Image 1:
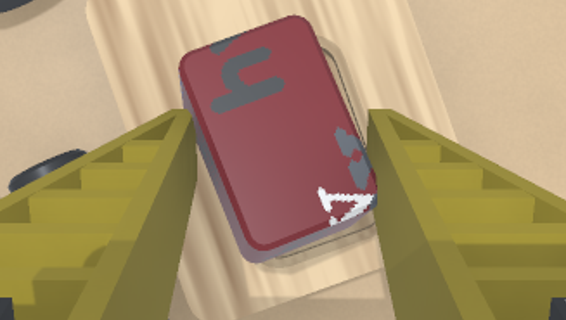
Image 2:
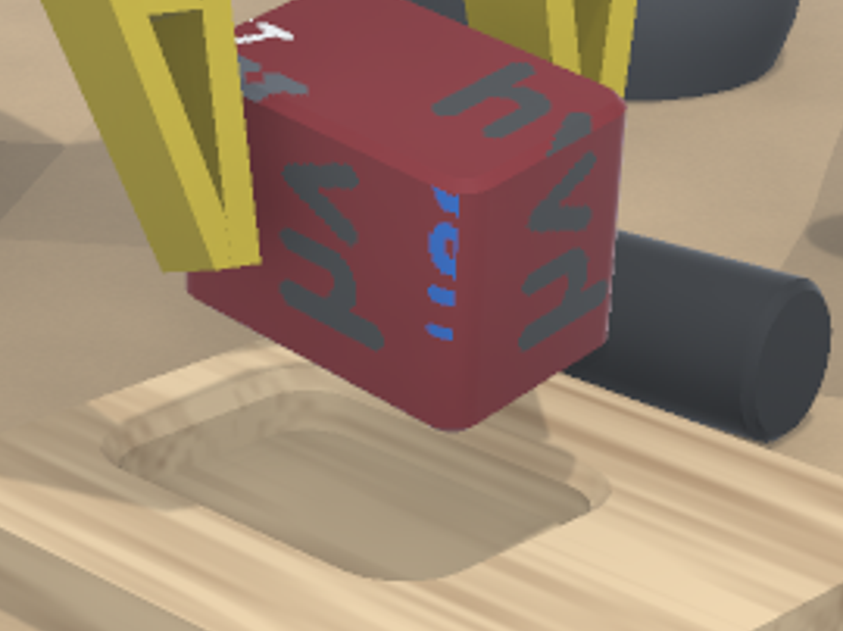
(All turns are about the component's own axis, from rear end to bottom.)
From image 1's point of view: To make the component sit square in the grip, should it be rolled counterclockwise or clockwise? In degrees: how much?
22 degrees clockwise
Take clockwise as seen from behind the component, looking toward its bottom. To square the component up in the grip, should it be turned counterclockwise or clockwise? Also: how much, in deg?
22 degrees clockwise
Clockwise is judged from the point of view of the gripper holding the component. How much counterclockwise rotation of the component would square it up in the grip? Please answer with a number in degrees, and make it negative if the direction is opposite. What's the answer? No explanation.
-22
